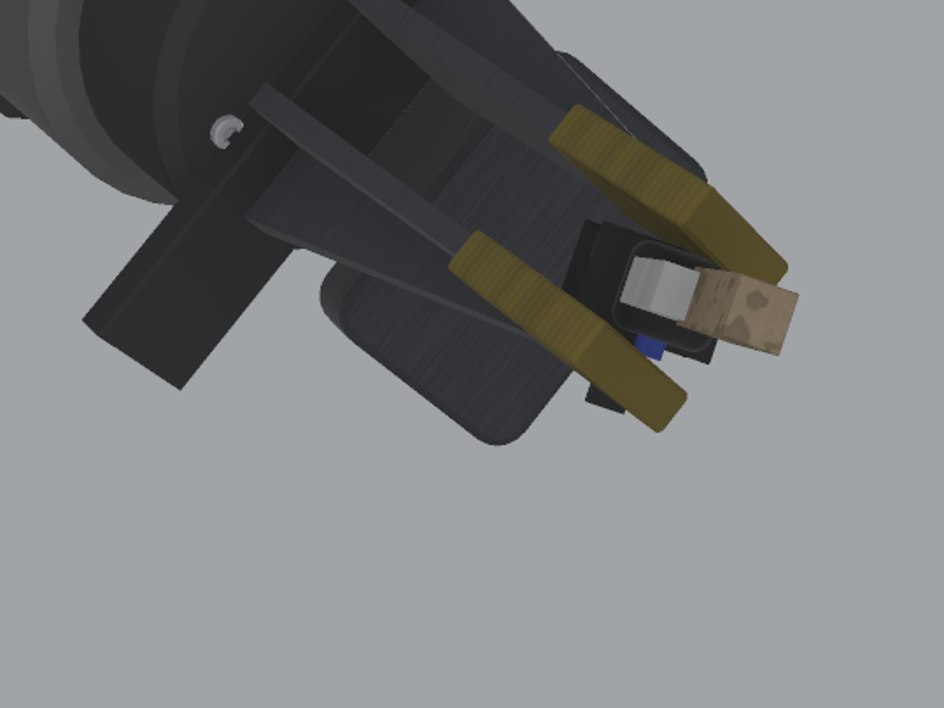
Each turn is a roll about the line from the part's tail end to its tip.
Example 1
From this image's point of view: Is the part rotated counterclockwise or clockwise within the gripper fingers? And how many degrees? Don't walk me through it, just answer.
counterclockwise, 20 degrees
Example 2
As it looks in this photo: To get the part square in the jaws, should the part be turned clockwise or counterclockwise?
clockwise
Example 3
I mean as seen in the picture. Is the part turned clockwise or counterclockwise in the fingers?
counterclockwise
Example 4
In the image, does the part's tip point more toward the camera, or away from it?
toward
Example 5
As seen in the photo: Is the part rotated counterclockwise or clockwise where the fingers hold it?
counterclockwise
